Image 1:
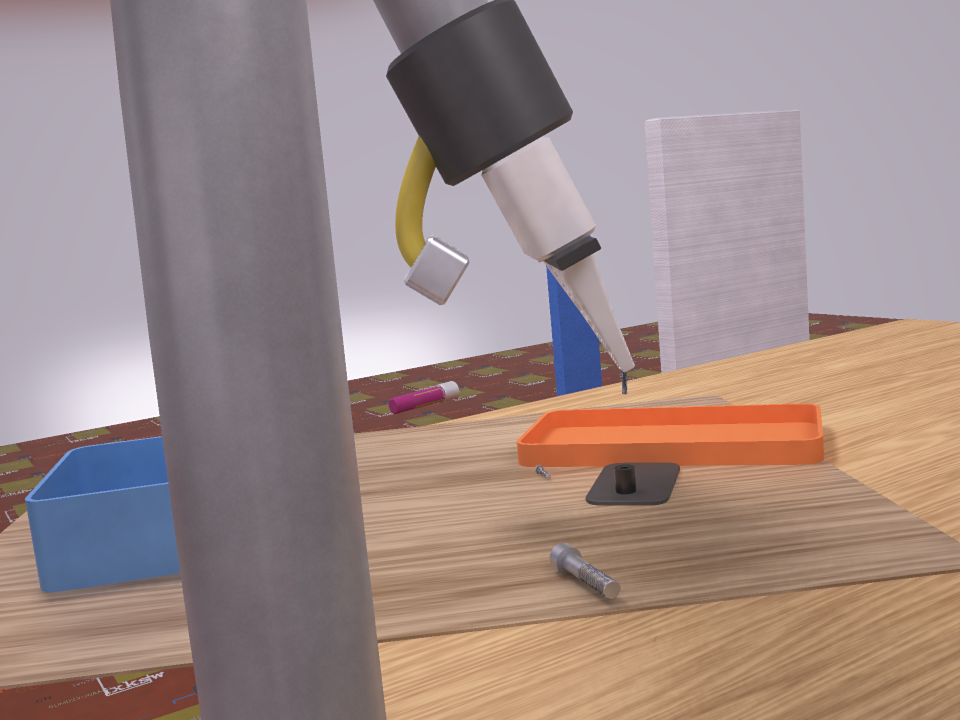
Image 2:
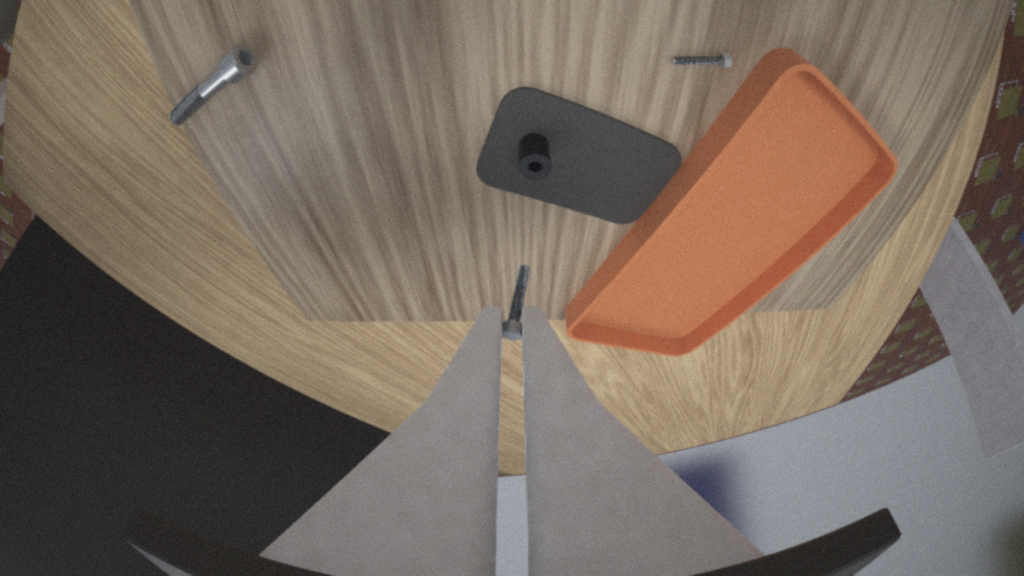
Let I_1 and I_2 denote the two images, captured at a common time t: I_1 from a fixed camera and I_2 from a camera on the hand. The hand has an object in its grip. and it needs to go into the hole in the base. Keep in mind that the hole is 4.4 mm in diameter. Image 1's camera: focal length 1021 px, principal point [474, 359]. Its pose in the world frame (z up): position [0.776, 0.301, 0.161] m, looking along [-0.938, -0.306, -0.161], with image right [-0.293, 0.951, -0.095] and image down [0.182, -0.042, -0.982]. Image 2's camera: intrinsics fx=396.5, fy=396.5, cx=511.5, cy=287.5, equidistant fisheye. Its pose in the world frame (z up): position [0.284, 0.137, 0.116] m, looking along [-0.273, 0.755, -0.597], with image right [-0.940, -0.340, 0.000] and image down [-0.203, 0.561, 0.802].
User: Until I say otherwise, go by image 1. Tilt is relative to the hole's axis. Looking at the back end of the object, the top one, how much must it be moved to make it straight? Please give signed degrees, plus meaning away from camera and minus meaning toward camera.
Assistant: +10°
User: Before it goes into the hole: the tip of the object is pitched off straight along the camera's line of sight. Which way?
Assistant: Away from the lens
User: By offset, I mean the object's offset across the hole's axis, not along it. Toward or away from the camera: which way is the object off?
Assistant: Toward the camera
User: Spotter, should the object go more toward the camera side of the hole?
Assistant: No
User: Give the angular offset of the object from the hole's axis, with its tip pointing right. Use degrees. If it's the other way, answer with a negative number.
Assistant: -2
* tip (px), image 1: [624, 393]
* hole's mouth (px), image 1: [624, 467]
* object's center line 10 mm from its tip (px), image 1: [624, 375]
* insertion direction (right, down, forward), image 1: [0.09, 0.98, 0.16]
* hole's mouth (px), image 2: [535, 167]
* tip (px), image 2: [524, 267]
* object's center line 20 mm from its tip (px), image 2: [511, 333]
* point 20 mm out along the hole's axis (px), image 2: [538, 207]
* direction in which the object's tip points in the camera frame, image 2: [0.17, -0.80, 0.58]
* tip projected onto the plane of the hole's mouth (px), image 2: [521, 173]
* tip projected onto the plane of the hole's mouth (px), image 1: [630, 468]
